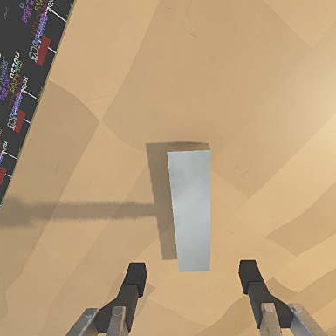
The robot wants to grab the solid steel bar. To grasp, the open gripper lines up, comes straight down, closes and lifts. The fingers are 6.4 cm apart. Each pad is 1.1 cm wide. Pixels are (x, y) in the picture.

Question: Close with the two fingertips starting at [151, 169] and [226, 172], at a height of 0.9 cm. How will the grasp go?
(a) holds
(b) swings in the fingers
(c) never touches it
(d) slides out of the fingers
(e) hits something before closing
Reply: b
